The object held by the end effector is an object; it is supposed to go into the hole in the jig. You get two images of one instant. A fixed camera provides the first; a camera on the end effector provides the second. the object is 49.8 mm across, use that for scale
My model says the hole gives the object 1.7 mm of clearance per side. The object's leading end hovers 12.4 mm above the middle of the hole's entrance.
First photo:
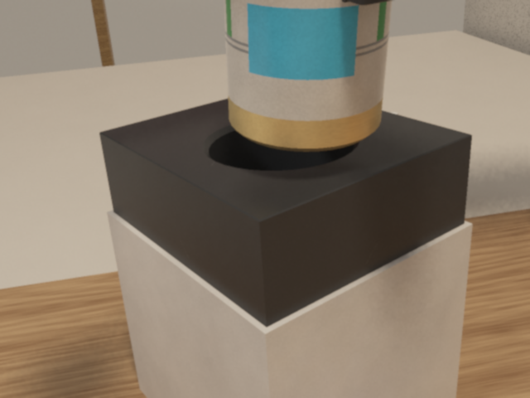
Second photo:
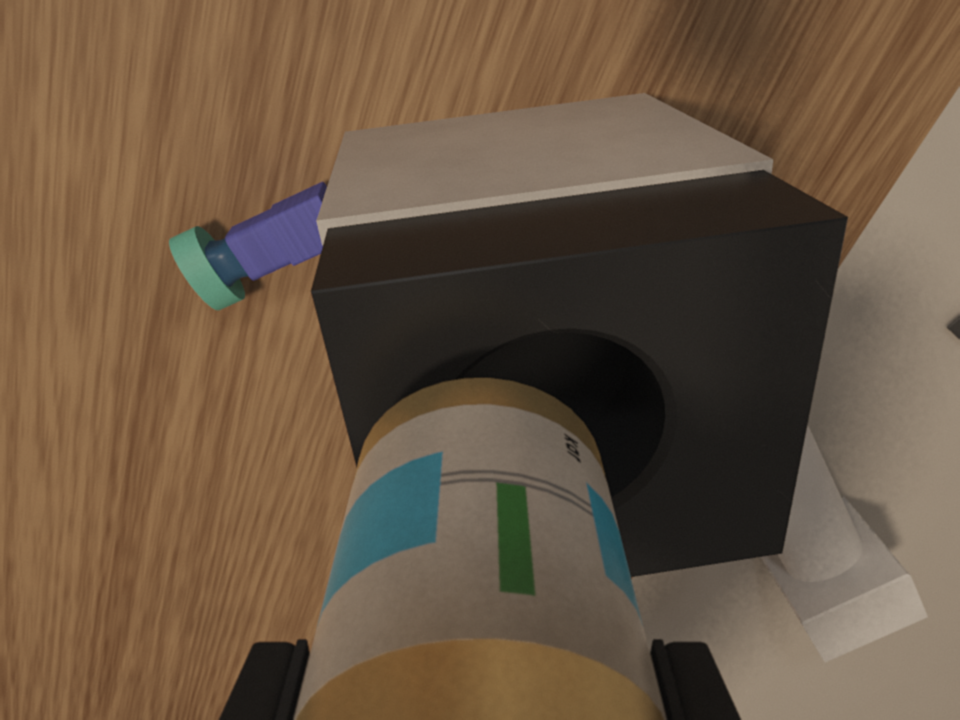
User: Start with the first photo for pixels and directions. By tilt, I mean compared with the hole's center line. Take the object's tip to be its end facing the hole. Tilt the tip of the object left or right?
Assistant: Right
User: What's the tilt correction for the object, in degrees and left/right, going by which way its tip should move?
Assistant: 3° right
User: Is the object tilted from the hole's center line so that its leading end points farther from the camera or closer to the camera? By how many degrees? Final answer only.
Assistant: 5° farther
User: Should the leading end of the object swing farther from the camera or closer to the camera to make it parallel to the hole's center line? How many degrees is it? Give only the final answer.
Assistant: 5° closer
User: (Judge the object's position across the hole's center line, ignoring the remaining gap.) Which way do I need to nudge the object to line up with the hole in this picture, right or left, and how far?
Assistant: Left, 8.5 mm
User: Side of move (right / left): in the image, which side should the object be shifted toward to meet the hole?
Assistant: Left
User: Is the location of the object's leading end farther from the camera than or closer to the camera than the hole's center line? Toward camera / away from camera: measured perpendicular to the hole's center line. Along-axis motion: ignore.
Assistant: closer
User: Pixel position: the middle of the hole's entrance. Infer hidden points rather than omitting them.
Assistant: (280,140)
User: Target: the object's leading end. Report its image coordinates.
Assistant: (304,120)
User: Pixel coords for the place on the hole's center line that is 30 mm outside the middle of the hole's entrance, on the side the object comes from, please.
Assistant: (276,57)
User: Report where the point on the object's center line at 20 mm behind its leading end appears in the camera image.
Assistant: (305,62)
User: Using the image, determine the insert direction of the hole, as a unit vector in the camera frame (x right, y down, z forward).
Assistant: [0.06, 0.90, 0.43]
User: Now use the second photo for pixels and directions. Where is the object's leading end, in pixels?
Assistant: (480,474)
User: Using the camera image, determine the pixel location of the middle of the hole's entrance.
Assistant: (554,439)
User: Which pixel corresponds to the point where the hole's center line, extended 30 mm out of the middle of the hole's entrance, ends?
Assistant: (586,536)
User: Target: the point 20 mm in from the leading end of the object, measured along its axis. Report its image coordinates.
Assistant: (480,546)
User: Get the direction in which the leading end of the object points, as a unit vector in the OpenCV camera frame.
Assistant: [0.00, -0.50, 0.86]
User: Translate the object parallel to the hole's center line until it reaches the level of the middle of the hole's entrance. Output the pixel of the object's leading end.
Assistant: (474,438)
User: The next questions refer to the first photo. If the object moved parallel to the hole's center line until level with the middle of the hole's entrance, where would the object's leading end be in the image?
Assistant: (305,155)
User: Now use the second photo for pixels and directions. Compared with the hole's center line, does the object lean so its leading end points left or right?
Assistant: right
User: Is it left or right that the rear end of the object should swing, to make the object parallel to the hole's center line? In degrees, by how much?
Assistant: 6° right
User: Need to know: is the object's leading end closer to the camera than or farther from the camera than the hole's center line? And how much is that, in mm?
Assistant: 5.8 mm closer
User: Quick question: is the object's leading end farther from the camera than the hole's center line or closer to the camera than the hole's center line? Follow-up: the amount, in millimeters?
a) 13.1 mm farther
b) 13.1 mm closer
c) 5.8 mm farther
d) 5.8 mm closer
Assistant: d
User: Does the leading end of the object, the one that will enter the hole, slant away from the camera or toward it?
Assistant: away
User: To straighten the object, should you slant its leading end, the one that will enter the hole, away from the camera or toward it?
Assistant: toward
